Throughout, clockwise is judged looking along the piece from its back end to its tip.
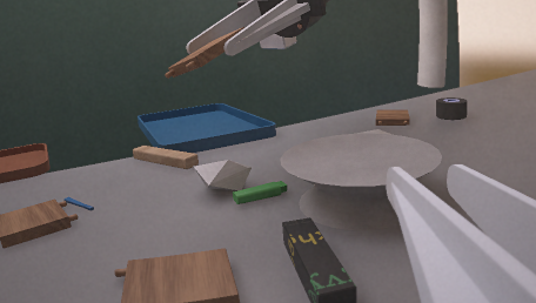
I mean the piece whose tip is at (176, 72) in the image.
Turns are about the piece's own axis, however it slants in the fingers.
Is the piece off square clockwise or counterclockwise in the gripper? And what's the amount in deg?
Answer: Clockwise, 15°
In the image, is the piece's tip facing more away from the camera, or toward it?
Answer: Toward
